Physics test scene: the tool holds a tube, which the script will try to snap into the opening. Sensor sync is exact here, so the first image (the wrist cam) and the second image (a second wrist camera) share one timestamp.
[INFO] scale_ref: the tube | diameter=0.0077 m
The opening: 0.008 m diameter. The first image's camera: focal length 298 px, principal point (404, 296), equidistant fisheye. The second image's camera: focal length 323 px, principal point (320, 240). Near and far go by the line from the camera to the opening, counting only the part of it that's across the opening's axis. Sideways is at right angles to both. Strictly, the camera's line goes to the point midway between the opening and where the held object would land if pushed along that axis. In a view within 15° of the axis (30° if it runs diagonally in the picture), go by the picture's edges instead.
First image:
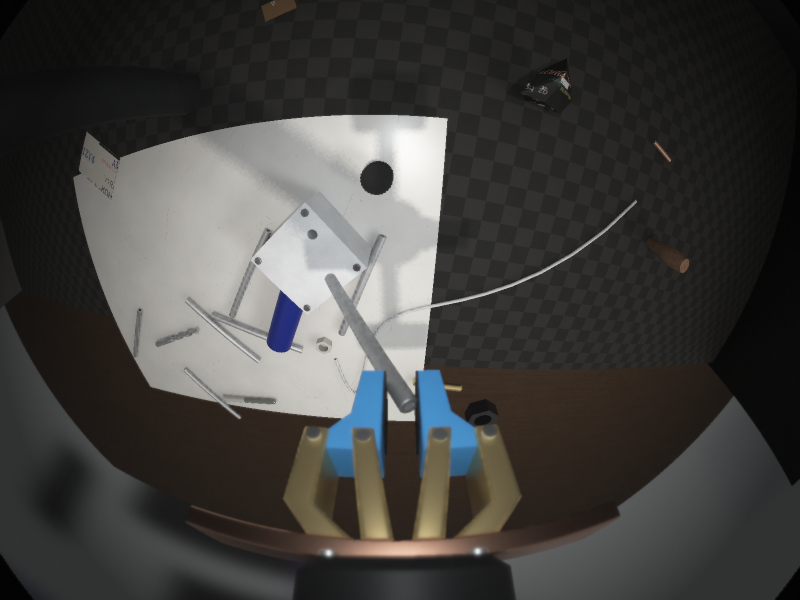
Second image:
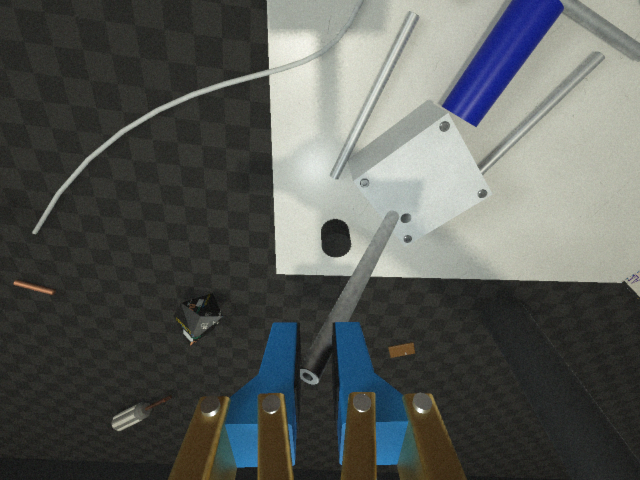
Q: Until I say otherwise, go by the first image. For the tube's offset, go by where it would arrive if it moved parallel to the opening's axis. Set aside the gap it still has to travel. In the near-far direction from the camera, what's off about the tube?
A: It's too far from the camera.
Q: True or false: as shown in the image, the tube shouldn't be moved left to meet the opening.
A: False
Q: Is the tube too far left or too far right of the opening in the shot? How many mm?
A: Right, 26.9 mm
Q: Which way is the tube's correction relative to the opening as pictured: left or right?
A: Left
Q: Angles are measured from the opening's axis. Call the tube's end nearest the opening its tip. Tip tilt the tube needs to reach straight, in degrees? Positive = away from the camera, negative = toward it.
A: -16°
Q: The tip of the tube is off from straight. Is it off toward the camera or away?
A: away
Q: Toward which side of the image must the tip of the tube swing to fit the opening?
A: Right
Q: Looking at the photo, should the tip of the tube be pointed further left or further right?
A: It should be pointed further right.
